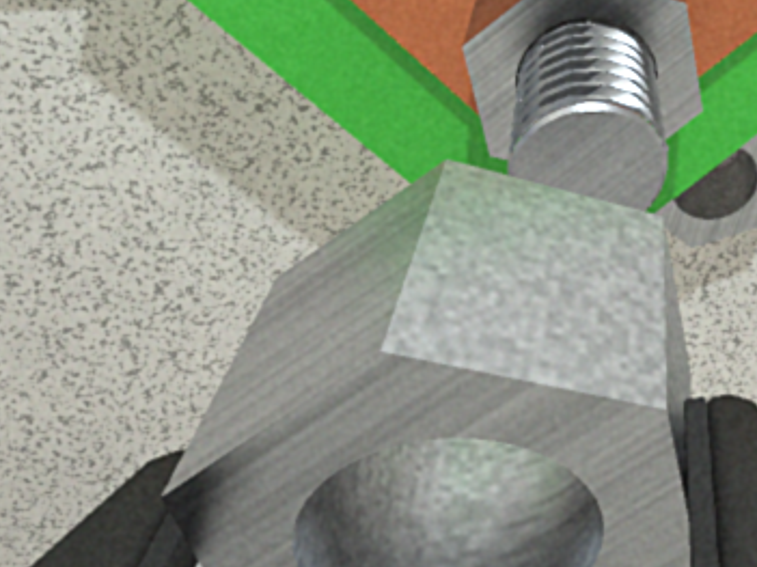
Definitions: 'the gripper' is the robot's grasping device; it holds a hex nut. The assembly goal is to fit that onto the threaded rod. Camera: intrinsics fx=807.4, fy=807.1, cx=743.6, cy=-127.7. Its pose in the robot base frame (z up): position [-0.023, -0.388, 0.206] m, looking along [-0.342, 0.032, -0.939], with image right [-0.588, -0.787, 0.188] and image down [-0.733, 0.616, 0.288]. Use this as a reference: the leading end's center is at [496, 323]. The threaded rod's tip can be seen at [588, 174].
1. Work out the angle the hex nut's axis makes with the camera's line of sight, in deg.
50 degrees

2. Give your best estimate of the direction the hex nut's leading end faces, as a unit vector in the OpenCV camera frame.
[-0.11, -0.36, 0.93]

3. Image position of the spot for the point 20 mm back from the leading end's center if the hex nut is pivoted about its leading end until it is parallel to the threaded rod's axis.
[472, 520]

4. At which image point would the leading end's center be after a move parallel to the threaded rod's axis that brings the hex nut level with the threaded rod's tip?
[518, 144]

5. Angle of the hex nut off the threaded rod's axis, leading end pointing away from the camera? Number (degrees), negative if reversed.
-5

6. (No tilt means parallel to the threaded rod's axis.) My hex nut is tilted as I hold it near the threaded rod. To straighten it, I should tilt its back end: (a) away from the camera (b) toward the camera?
b

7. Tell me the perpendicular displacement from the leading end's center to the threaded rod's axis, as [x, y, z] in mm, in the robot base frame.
[-10.8, -3.7, 0.0]

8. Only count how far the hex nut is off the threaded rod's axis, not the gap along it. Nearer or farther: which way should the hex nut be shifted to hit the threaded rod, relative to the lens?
Farther

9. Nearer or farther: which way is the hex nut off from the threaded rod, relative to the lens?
Nearer

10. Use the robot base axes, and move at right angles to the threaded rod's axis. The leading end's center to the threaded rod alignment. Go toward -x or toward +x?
-x

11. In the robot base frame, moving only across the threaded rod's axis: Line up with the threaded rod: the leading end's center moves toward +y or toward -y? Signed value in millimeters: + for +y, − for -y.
-3.7

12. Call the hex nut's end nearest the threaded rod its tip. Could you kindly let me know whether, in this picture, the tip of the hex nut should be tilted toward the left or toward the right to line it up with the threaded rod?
The tip should be tilted toward the left.

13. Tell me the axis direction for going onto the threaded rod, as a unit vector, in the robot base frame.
[0.00, 0.00, -1.00]

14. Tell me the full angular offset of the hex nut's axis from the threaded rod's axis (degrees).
6 degrees
